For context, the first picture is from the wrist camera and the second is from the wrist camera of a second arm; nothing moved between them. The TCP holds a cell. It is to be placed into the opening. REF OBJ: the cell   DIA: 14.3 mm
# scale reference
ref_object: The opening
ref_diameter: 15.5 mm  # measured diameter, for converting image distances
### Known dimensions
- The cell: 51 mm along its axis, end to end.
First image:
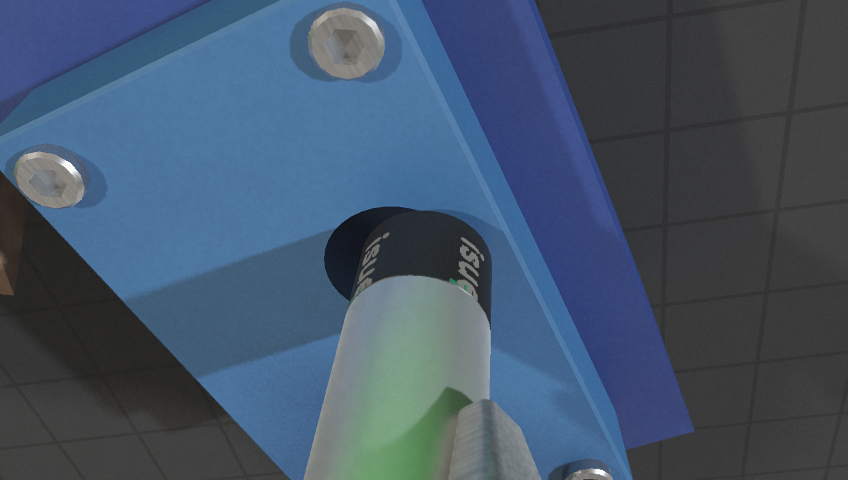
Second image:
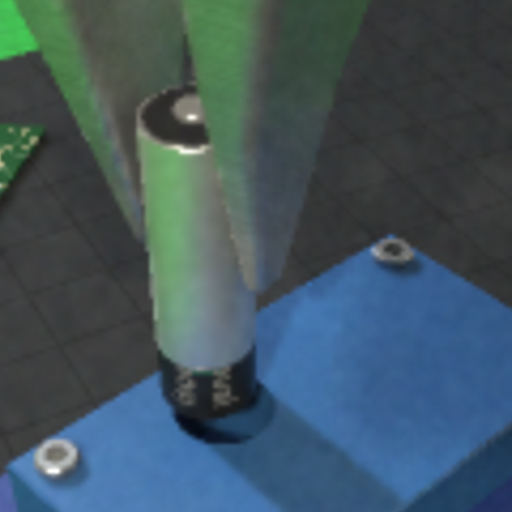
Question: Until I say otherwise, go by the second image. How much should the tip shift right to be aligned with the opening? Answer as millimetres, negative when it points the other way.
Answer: +2.2
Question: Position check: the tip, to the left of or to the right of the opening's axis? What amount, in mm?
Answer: 2.2 mm left
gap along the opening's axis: 1.6 mm
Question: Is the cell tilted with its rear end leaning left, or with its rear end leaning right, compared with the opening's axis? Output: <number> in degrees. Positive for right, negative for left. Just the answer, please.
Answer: 0
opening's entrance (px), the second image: (224, 407)
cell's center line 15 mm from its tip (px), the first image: (413, 360)
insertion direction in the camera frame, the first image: [0.00, -0.60, 0.80]
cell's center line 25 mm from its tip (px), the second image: (202, 263)
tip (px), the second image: (208, 385)
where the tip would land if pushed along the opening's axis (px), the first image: (426, 254)
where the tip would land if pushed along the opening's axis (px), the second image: (208, 393)
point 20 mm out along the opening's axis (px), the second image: (220, 305)
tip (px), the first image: (426, 262)
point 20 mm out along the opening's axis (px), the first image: (384, 400)
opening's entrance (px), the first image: (393, 263)
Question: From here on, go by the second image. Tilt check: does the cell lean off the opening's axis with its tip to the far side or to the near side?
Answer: far side
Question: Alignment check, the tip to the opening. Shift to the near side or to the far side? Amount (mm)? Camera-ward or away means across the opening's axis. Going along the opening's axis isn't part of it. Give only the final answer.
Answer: 3.3 mm to the near side
